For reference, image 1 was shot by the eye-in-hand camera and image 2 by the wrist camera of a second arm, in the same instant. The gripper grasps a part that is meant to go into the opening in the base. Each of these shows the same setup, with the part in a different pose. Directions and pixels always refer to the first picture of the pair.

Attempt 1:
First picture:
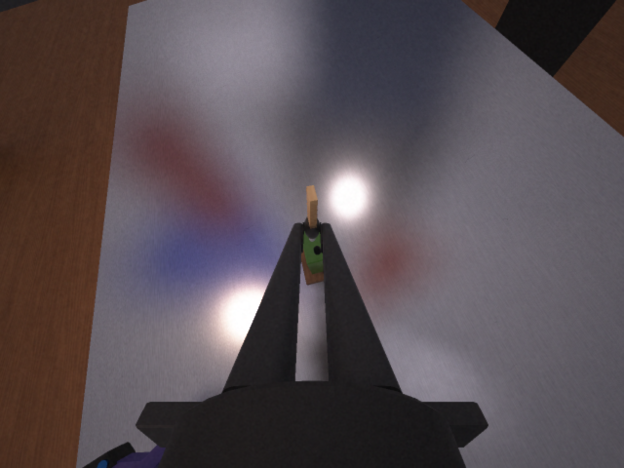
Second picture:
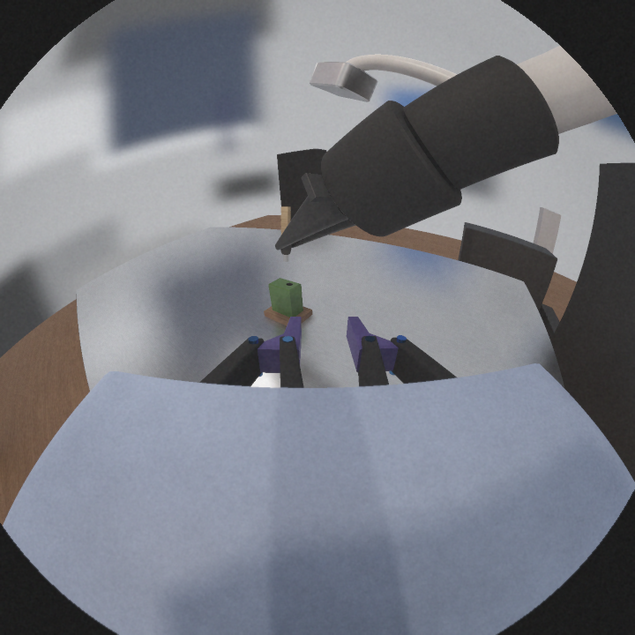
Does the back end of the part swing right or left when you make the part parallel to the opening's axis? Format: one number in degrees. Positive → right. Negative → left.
-7
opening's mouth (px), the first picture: [317, 250]
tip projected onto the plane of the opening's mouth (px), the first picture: [315, 249]
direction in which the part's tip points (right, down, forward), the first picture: [0.00, 0.42, 0.91]
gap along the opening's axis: 28.8 mm

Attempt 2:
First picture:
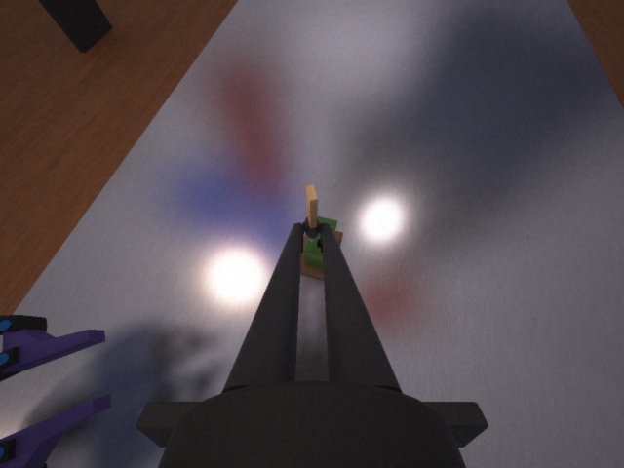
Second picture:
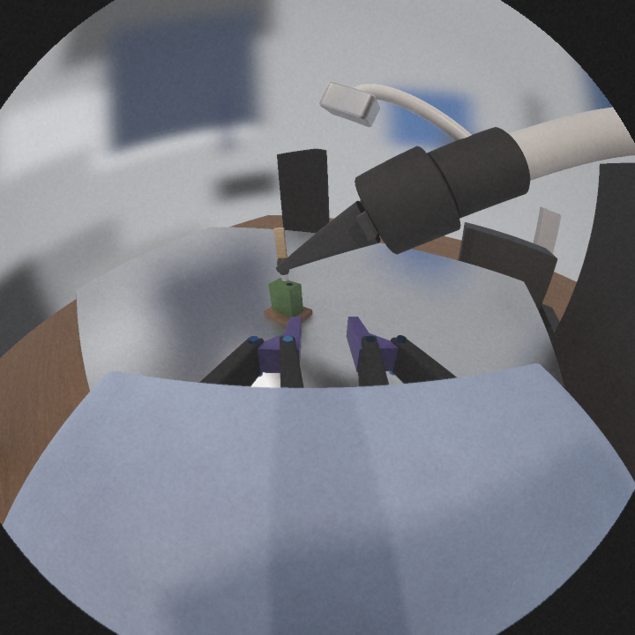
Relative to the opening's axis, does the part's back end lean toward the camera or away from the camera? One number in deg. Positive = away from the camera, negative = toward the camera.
1
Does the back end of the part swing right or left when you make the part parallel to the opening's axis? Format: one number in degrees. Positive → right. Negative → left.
0
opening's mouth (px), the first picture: [321, 243]
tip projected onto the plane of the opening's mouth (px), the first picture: [312, 241]
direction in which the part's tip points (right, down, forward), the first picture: [0.00, 0.43, 0.90]
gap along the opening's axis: 8.4 mm
